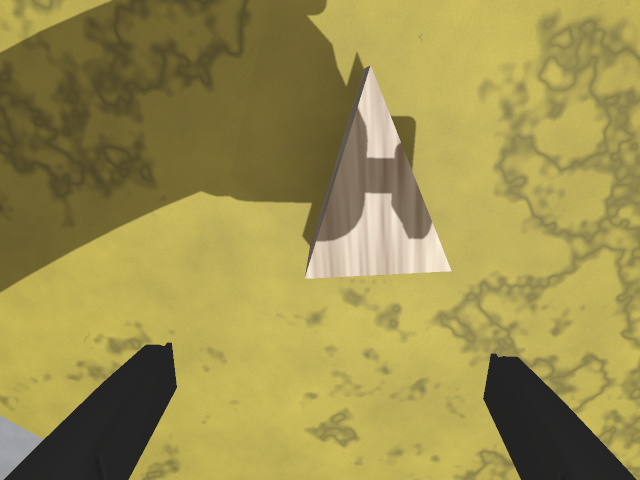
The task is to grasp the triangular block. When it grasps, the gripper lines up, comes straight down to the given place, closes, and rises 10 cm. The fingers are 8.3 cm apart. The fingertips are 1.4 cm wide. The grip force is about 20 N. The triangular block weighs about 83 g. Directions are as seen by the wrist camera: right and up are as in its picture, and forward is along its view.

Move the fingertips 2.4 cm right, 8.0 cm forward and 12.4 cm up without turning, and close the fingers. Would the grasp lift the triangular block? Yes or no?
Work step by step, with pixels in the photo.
Open fingertips: [285, 39] and [471, 41]
Their height above the table: 1.7 cm
Way in: clear.
Between the pads: nothing. They close 0.4 cm to the side of it.
Answer: No

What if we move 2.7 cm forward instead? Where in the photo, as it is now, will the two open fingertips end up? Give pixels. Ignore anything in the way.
[201, 342] and [455, 350]

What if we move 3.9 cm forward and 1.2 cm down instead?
[211, 368] and [445, 376]

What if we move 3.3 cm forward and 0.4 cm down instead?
[206, 349] and [449, 357]

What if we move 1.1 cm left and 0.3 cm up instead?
[133, 355] and [444, 366]
